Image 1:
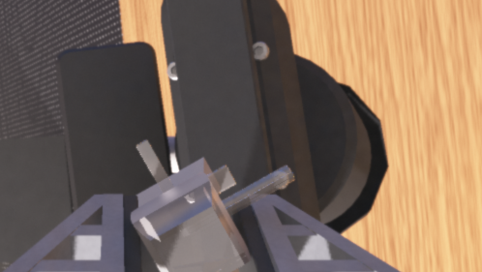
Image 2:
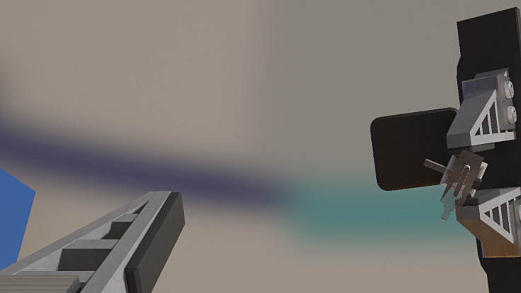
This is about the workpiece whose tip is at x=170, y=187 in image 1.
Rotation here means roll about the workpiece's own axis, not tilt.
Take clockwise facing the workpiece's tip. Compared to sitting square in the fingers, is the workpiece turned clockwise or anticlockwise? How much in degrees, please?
Clockwise, 30°
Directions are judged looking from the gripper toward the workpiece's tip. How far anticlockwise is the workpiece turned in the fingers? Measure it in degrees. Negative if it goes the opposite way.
30
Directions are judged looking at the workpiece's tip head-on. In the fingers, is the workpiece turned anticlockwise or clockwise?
Clockwise
